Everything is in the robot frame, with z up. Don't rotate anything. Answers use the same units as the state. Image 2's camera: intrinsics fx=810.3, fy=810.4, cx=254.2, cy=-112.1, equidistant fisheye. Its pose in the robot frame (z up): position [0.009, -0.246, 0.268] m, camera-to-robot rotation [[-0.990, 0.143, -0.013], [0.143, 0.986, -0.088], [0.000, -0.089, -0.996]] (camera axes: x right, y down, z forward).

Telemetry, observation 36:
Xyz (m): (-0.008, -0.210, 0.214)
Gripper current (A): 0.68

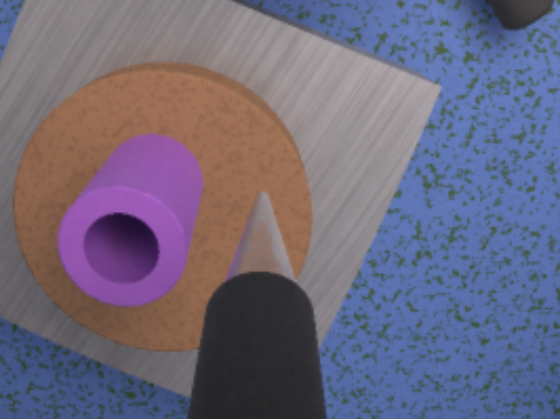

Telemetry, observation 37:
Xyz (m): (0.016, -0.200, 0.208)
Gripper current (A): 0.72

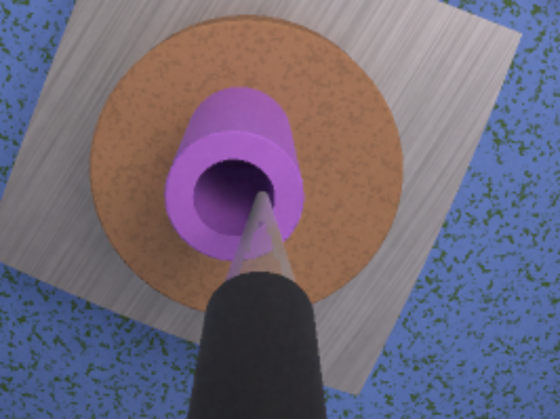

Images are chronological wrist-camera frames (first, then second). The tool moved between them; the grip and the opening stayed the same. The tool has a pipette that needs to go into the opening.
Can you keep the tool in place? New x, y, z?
(0.016, -0.200, 0.208)
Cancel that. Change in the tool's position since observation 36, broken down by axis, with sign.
(0.024, 0.010, -0.006)
